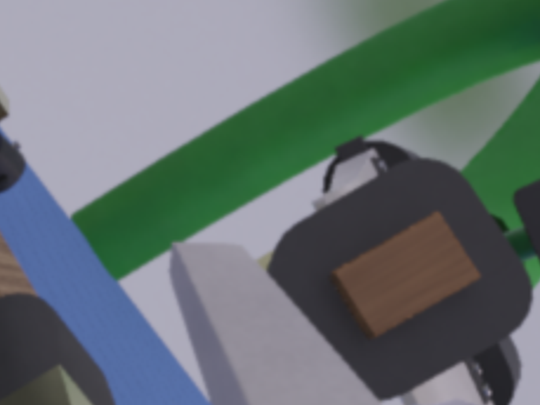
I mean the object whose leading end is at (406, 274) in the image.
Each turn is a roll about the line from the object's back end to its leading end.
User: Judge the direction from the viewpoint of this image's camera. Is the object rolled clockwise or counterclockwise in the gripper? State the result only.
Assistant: Counterclockwise
